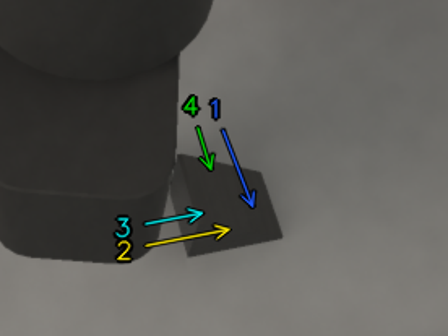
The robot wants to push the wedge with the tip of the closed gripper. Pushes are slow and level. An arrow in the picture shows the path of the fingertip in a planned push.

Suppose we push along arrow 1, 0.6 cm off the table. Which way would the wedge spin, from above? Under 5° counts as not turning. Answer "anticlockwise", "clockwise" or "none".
clockwise
